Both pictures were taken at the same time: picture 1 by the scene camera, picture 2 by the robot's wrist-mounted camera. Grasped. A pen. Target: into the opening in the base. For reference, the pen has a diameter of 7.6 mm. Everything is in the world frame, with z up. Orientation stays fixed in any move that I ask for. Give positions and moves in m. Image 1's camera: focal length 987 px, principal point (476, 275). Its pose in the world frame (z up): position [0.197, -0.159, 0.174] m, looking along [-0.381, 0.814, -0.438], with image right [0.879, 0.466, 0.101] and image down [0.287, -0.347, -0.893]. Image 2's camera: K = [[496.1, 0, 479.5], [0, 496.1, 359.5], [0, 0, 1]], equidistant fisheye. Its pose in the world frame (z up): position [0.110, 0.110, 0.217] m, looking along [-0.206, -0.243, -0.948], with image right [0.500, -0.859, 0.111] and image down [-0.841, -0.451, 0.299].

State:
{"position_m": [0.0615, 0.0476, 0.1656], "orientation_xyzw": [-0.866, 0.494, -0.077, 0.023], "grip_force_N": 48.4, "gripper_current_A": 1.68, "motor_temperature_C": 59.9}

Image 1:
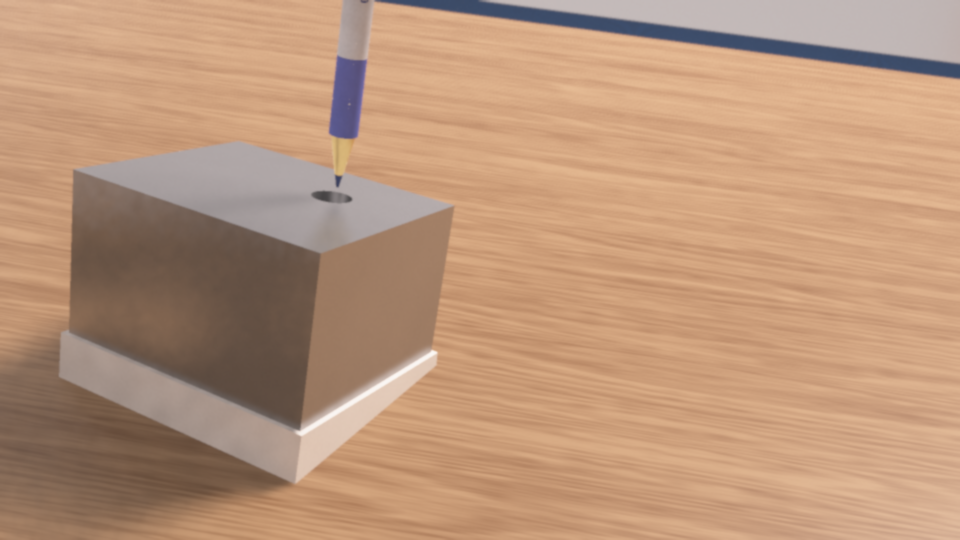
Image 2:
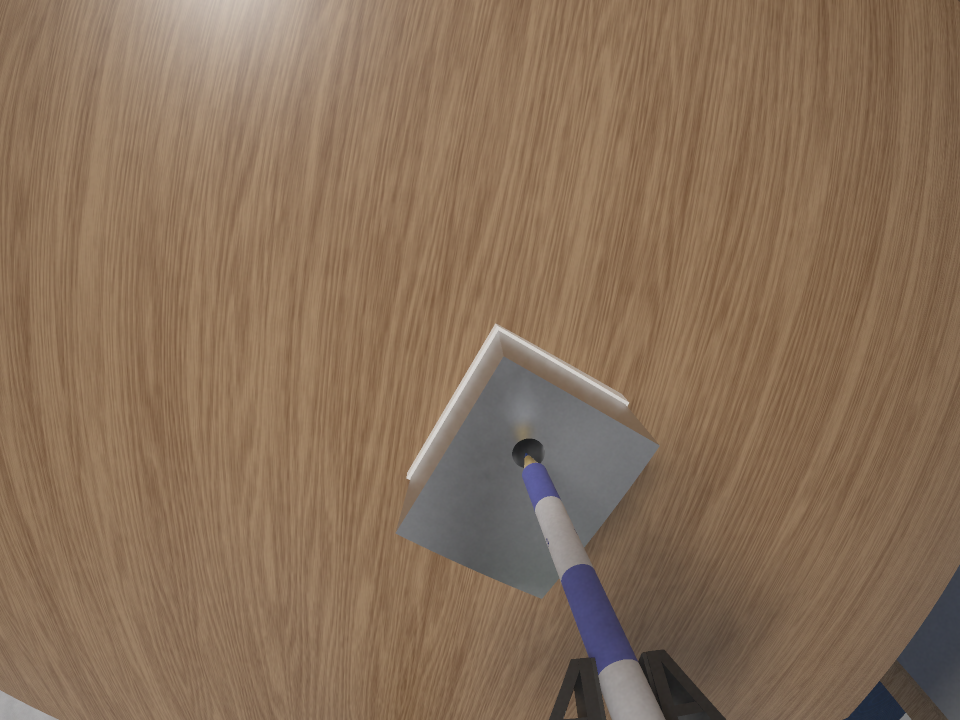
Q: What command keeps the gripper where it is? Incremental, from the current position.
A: [0.0000, 0.0000, 0.0000]
